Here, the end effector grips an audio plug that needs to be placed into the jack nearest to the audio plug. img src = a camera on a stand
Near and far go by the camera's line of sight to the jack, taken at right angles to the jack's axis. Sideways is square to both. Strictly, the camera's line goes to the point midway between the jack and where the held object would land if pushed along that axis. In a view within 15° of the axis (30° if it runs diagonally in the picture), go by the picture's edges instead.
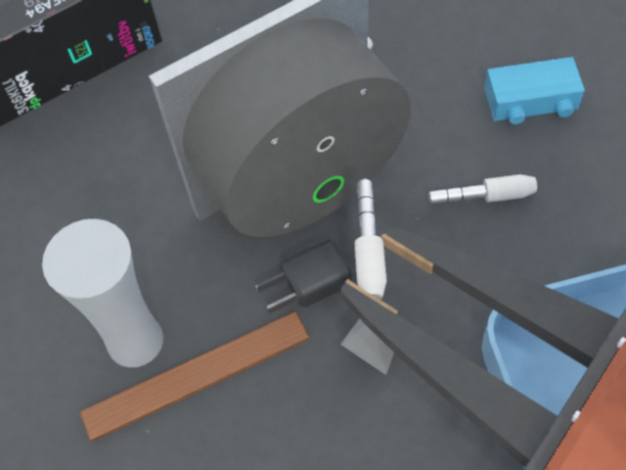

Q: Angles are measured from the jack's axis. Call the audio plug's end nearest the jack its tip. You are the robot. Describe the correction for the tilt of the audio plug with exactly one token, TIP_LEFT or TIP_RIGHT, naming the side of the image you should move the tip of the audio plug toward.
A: TIP_LEFT

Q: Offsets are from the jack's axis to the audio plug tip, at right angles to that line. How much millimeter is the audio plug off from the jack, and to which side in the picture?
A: 3.0 mm to the right

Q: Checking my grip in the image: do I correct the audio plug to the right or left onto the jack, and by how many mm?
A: Left, 3.0 mm

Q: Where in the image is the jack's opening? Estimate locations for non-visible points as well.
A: [325, 144]

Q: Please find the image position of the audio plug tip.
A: [364, 181]

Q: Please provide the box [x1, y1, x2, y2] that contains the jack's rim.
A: [319, 138, 331, 149]

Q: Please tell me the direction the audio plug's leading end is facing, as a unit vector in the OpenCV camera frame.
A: [-0.04, -0.88, 0.47]

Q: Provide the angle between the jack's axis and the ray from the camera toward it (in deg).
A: 61°

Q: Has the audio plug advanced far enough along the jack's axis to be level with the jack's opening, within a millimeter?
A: no

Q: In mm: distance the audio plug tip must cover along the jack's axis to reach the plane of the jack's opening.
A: 26.2 mm

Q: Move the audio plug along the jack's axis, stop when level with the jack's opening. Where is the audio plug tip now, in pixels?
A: [331, 141]
